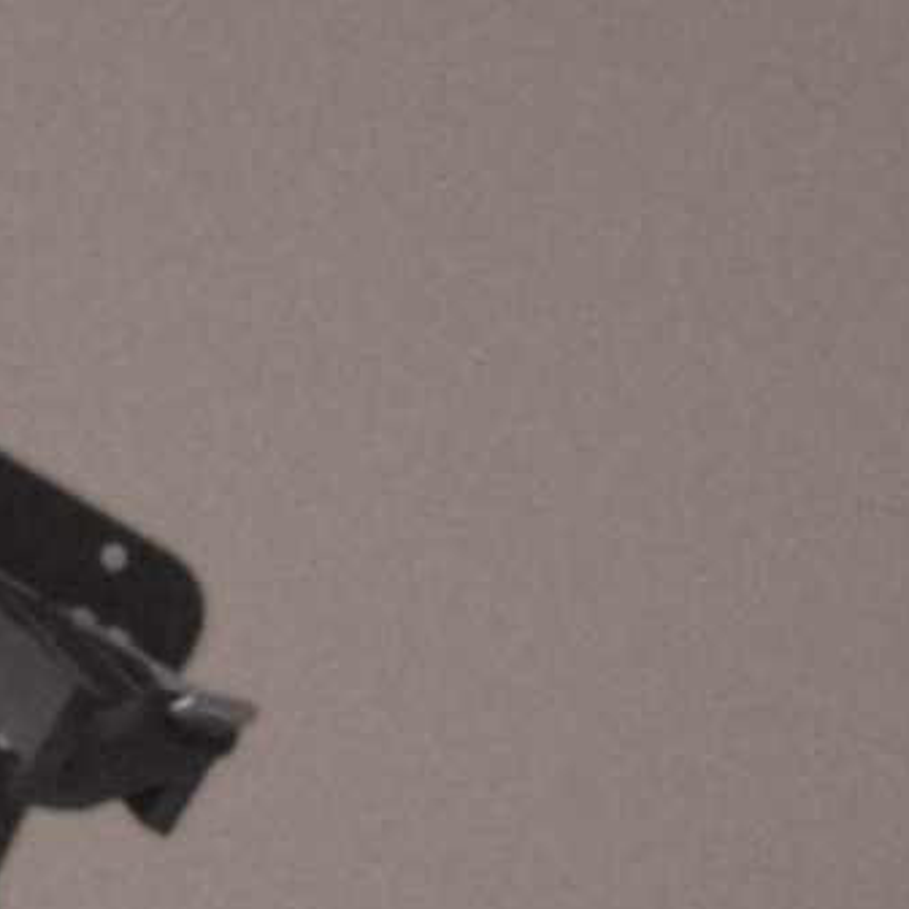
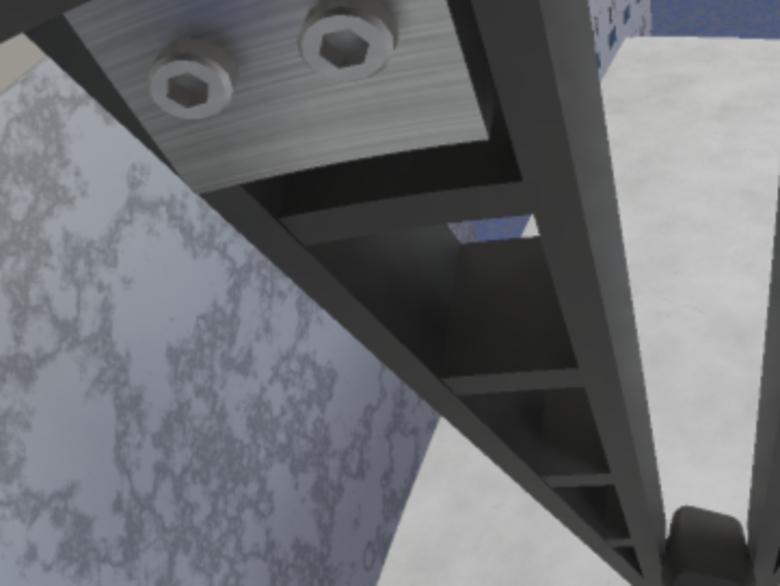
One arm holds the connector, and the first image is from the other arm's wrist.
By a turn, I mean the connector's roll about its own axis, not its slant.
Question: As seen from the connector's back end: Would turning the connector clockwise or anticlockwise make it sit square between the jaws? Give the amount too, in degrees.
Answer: Anticlockwise, 16°

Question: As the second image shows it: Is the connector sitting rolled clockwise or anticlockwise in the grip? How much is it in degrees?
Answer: Clockwise, 16°

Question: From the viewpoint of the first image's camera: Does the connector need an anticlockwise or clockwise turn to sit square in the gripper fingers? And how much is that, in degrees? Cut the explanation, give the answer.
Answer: Clockwise, 16°

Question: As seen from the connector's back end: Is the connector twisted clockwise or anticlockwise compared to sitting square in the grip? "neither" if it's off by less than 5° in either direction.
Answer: Clockwise
